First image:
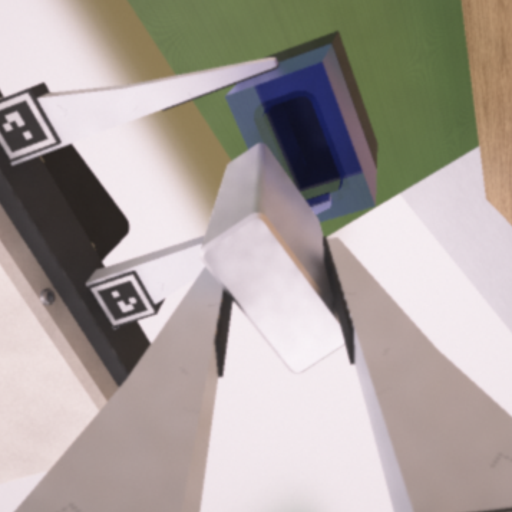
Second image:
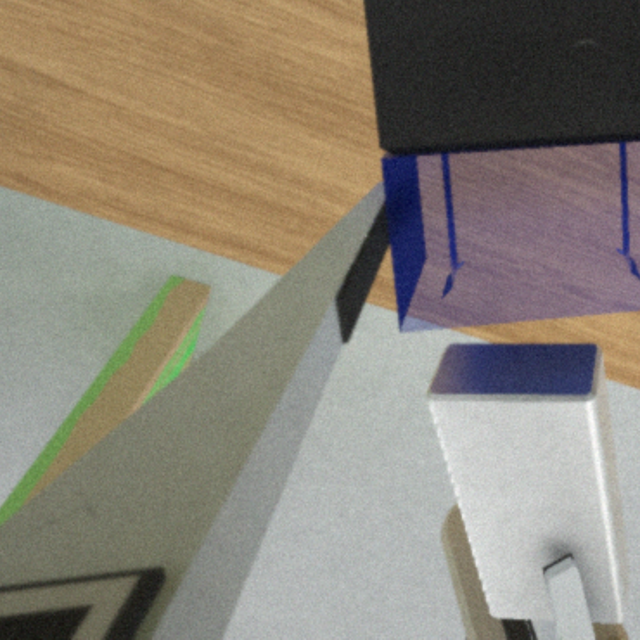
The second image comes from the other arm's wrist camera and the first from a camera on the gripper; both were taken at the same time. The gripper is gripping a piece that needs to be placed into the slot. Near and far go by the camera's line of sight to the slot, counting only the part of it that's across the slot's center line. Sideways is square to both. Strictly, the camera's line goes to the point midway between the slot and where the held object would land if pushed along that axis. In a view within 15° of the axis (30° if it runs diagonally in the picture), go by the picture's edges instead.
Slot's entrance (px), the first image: [302, 152]
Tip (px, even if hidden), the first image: [273, 194]
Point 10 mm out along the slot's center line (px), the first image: [296, 167]
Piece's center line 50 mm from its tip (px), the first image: [277, 276]
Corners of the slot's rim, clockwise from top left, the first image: [258, 112], [307, 95], [344, 191], [298, 205]
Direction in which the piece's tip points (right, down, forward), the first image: [-0.11, -0.25, 0.96]
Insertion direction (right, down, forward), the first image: [0.09, -0.41, 0.91]
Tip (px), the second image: [515, 367]
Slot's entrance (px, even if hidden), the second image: [543, 280]
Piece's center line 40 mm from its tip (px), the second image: [549, 529]
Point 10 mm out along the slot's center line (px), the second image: [546, 335]
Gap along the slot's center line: 10.2 mm
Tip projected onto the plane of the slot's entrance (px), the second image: [511, 306]
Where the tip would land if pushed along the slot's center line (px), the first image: [280, 178]

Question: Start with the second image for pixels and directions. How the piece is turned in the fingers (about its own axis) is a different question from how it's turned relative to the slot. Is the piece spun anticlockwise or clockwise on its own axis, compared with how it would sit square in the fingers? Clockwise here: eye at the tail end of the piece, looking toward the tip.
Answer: Anticlockwise

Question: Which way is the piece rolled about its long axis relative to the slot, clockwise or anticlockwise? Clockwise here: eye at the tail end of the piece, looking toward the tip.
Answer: Anticlockwise

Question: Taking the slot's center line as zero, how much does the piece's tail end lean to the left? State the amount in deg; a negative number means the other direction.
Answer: -5

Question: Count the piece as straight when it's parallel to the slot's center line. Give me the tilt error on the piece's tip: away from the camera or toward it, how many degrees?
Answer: Toward the camera, 14°

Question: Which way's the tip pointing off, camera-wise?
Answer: Toward the camera.

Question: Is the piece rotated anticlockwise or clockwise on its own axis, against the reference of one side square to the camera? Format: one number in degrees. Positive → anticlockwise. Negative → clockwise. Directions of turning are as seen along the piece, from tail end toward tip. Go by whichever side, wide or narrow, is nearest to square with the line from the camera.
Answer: 21

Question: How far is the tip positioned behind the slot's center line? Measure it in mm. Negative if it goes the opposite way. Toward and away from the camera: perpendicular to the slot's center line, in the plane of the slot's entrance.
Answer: -8.2

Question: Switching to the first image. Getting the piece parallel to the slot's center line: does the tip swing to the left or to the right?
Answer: Right

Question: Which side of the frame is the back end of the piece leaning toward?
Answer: Right
